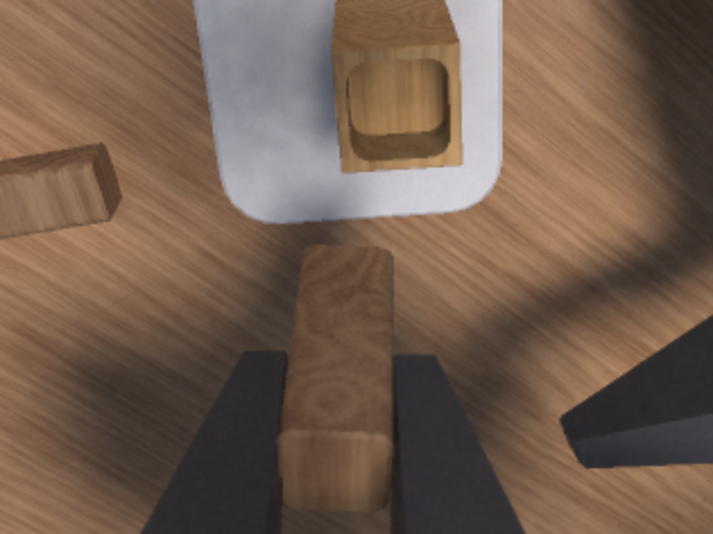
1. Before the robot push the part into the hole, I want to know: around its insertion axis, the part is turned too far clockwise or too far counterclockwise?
Too far clockwise
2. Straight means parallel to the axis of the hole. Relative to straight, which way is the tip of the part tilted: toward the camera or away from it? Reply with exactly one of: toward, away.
toward
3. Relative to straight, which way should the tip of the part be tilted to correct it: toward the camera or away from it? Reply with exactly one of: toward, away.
away
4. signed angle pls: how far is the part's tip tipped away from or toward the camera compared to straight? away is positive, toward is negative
-7.4°
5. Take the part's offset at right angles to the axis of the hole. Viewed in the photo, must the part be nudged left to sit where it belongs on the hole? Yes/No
No
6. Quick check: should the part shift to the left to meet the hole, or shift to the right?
It should shift to the right.
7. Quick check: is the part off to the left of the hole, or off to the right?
It's off to the left.
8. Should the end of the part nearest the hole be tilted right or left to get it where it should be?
left
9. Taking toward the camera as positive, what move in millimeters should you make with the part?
24 mm
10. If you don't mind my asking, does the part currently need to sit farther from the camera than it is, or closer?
closer
